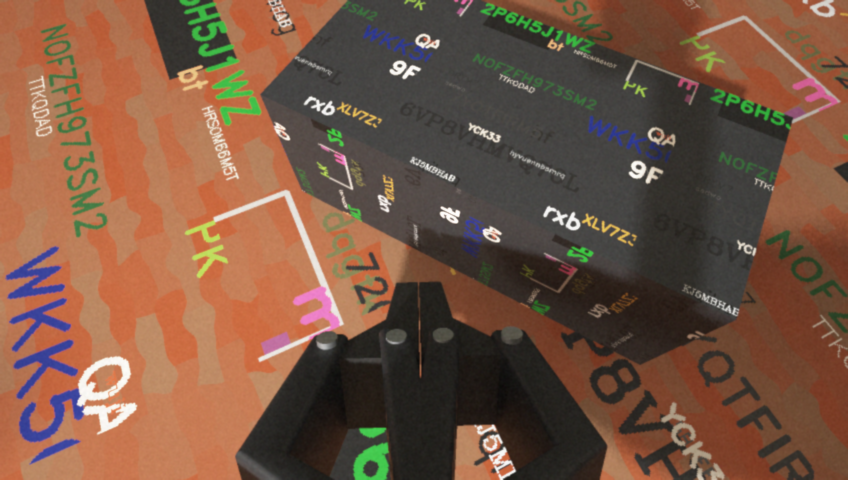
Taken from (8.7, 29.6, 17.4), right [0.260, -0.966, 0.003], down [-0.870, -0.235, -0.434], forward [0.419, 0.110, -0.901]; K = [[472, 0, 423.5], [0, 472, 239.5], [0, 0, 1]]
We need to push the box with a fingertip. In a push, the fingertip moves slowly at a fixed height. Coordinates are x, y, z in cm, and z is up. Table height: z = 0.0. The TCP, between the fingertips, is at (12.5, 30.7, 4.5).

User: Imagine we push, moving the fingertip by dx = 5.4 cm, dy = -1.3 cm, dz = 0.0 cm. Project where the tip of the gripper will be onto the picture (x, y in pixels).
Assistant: (500, 169)

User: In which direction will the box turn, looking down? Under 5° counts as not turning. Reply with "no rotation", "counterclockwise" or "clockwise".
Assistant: no rotation

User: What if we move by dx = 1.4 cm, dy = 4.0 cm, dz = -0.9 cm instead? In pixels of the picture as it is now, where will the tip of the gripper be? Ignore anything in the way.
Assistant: (311, 248)

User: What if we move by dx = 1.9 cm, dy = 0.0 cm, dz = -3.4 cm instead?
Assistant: (433, 293)

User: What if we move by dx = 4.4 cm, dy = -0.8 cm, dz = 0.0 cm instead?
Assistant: (478, 189)

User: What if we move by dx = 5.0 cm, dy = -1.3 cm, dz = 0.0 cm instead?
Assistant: (500, 178)

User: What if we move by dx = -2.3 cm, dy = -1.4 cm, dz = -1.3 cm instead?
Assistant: (445, 416)

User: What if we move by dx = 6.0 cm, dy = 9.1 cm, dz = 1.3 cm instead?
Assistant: (202, 62)

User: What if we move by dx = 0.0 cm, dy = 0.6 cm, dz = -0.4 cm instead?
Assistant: (399, 313)

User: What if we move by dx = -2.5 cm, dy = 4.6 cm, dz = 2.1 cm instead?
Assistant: (198, 337)
